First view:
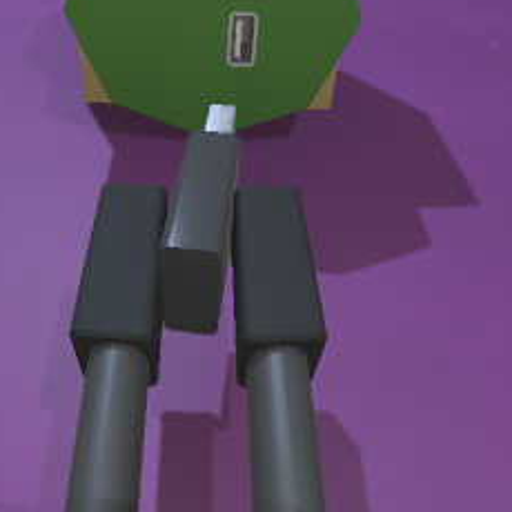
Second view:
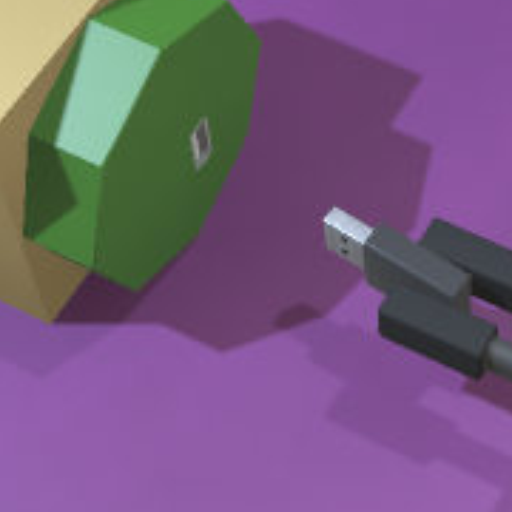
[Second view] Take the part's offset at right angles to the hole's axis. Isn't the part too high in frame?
No
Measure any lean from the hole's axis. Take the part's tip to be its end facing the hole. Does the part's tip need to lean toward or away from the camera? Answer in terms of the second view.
It needs to lean toward the camera.
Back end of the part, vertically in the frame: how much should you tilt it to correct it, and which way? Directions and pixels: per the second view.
7°, up
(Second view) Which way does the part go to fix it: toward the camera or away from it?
Away from the camera, 2.2 mm.
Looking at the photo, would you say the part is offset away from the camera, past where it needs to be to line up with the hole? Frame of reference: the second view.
No
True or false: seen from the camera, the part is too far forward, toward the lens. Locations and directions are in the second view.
True
